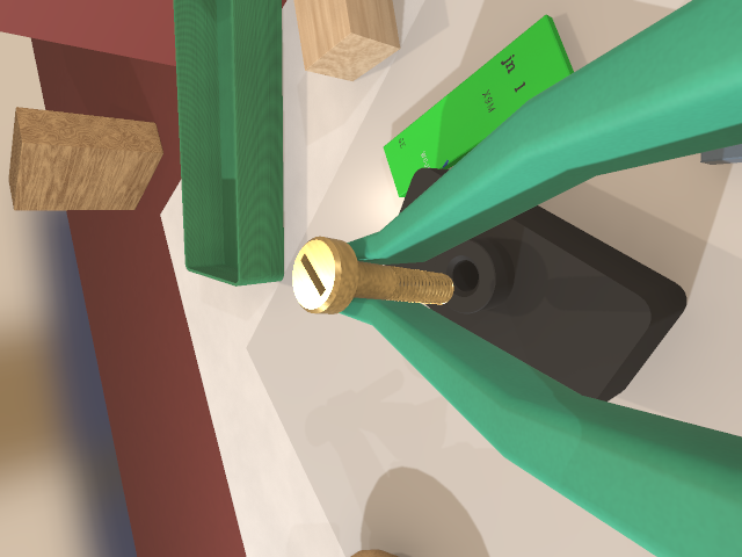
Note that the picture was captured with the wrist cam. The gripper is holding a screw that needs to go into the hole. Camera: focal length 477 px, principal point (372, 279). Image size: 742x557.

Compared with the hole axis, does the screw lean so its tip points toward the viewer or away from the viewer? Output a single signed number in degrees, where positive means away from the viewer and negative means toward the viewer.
3
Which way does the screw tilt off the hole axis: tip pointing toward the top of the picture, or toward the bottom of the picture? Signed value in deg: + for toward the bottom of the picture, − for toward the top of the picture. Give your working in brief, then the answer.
Tip at (441, 289)
50 mm back along its center line: (343, 277)
If it were straight, that would be at (339, 307)
The difference has a component of 28.4 px toward the top of the picture
At about 3.22 px/mm, that's 28.4 / 3.22 = 8.8 mm
Its rear end leans asin(8.8 / 50) = 10° that way, so its tip points toward the bottom of the picture
Answer: 10
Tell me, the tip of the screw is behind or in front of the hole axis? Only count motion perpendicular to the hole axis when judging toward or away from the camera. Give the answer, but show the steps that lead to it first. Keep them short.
Tip at (441, 289), hole at (462, 276)
Gap along the axis ≈ 15.6 mm
Pushed straight in, it lands at (466, 284)
Its miss has a component of 2.8 px toward the viewer
Scale that way ≈ 2.0 px/mm
Offset = 2.8 / 2.0 = 1.4 mm
Answer: in front
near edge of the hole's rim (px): (475, 274)
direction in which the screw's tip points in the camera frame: [0.71, 0.08, 0.70]
